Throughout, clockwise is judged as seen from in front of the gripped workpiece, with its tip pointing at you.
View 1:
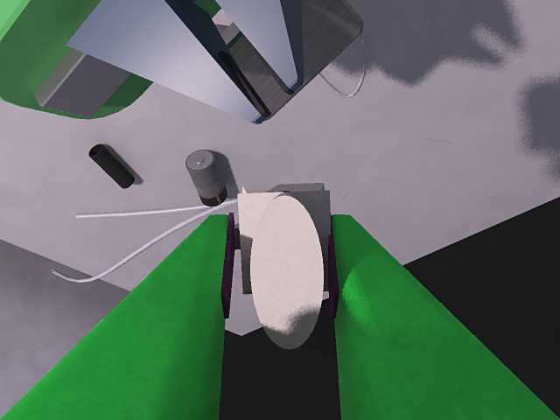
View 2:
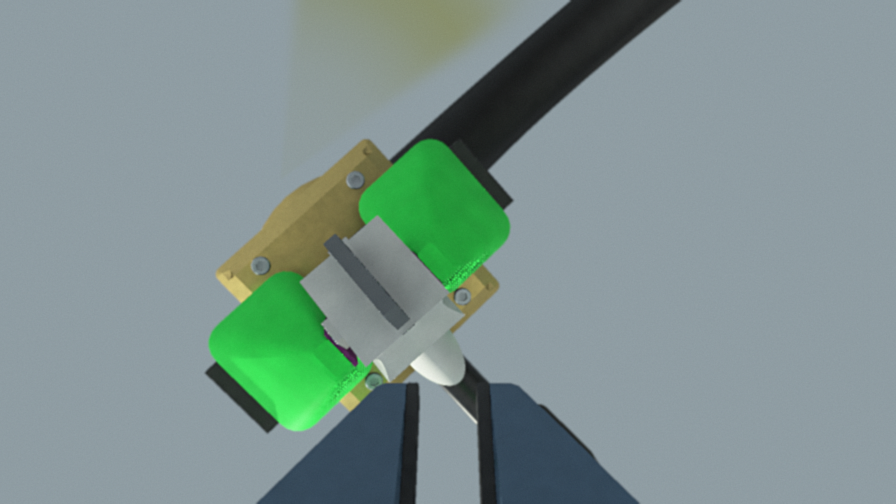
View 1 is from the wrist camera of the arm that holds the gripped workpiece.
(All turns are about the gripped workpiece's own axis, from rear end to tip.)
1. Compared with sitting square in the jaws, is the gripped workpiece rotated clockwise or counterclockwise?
clockwise
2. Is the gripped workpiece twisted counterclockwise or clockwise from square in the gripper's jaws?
clockwise
